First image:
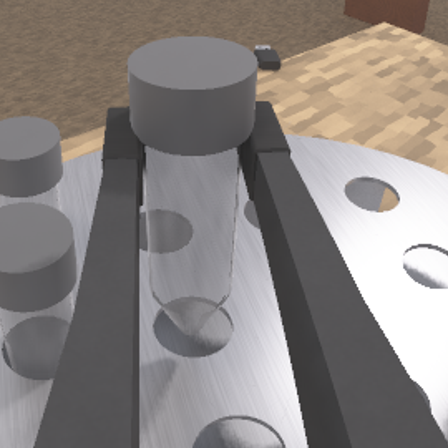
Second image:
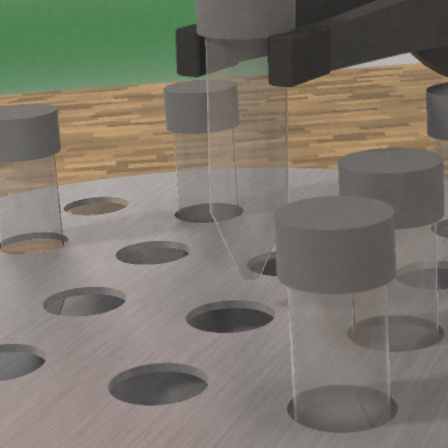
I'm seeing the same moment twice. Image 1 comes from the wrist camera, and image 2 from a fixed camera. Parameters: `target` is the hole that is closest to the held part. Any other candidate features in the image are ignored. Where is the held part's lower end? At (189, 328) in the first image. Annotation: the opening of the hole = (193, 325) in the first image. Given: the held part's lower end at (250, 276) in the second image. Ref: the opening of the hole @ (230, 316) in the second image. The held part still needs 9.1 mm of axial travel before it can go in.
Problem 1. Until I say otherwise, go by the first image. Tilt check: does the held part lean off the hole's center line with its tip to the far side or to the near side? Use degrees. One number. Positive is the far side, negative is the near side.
0
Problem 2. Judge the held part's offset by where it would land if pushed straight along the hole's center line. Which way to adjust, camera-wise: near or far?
Far.
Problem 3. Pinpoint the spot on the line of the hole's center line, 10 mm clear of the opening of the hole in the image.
(195, 305)
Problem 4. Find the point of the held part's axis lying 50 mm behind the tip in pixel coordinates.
(192, 191)
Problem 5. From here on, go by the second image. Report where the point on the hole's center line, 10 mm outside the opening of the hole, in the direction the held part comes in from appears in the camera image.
(228, 281)
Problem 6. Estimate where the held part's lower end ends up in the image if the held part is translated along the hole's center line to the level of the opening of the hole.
(252, 307)
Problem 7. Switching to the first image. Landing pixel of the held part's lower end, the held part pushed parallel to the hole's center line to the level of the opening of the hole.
(188, 346)
